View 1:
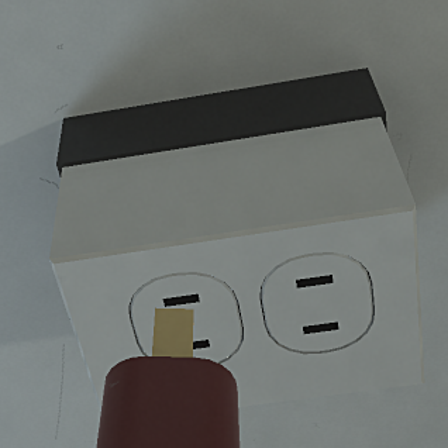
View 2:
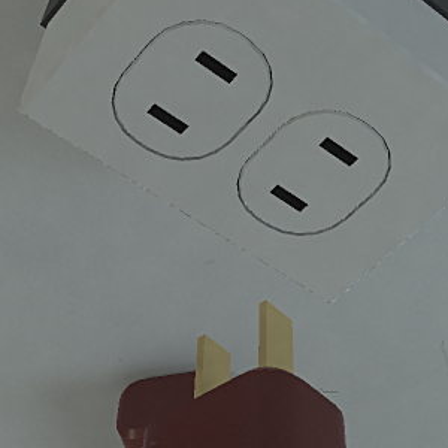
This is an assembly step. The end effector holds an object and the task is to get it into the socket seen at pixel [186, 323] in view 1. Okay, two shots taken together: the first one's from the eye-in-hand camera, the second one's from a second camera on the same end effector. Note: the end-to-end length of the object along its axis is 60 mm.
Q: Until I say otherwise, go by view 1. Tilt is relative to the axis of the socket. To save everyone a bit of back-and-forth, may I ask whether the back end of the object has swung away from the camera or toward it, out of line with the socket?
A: Toward
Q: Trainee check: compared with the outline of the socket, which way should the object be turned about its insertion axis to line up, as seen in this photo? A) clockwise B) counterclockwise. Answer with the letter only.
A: B
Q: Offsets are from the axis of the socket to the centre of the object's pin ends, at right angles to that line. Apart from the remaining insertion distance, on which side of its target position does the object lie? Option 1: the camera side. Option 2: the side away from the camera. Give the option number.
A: 1
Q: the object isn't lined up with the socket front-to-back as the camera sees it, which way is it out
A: forward, toward the camera
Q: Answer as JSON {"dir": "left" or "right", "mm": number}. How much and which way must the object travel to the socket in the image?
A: {"dir": "right", "mm": 2.4}
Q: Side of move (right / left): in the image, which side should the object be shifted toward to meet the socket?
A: Right
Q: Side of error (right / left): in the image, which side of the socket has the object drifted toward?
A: Left
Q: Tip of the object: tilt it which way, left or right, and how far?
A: 2.8° to the left
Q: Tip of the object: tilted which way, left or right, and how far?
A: 2.8° to the right
